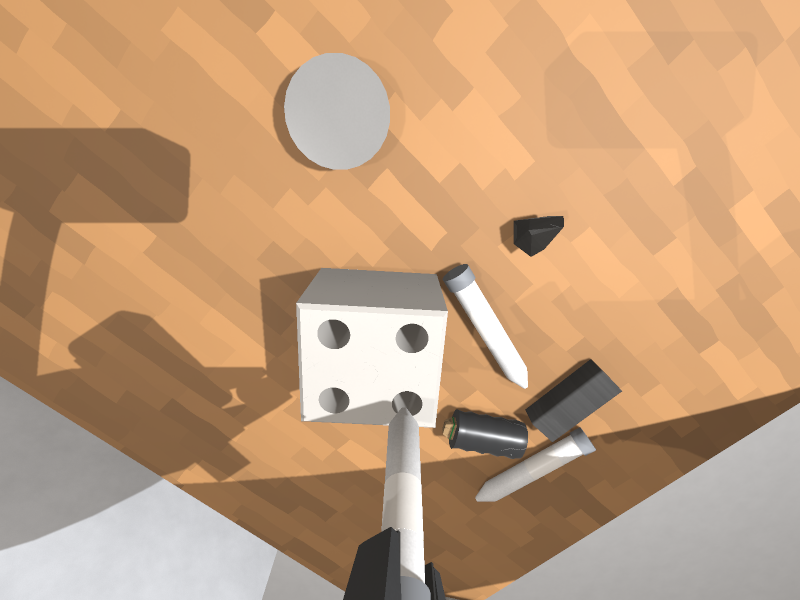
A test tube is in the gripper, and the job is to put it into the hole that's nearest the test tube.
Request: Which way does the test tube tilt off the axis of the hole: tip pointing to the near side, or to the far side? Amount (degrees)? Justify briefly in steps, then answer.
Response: If it were straight, the test tube would be seen about 37° from end-on
It's seen about 39° from end-on
Its rear end leans 39 - 37 = 2° to the far side, so its tip points to the near side
=> near side, 2°
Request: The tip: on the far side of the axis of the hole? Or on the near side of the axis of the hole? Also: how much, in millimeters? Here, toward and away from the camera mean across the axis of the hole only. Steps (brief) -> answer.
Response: Tip at [403, 410], hole at [407, 404]
Gap along the axis ≈ 2.1 mm
Pushed straight in, it lands at [403, 407]
Its miss has a component of 2.8 px to the far side
Scale that way ≈ 1.92 px/mm
Offset = 2.8 / 1.92 = 1.5 mm
=> far side, 1.5 mm
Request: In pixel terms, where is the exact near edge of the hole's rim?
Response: [406, 391]
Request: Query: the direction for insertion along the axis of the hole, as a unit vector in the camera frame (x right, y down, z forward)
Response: [0.00, -0.35, 0.94]
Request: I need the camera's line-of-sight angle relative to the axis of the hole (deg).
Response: 36°
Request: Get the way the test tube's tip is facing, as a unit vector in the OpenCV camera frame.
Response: [0.02, -0.38, 0.92]
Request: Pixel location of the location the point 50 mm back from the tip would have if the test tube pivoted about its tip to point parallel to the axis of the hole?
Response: [405, 510]
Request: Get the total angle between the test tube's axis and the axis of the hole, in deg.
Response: 2°
